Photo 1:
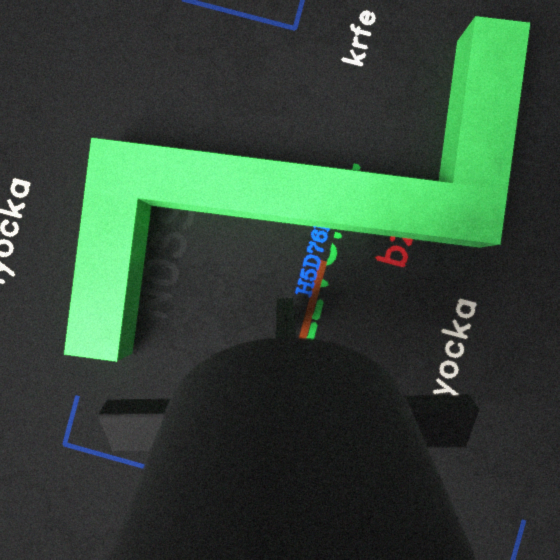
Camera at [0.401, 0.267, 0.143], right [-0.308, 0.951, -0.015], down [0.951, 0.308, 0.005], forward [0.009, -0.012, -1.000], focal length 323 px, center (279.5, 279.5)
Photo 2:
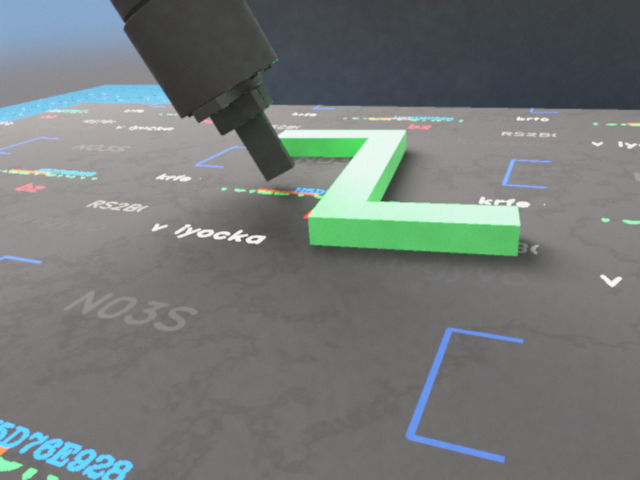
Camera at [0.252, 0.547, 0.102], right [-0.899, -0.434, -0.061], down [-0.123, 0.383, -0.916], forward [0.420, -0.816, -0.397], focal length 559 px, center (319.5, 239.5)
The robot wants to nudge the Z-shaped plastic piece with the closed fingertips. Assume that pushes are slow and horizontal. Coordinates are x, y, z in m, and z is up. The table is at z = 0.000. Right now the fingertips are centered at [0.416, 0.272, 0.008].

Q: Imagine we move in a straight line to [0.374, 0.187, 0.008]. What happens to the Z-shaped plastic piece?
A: It slides, and turns clockwise by about 10° (seen from above).

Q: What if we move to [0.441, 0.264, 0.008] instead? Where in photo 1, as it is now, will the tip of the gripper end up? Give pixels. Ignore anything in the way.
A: [248, 366]

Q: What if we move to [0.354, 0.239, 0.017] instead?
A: [254, 144]
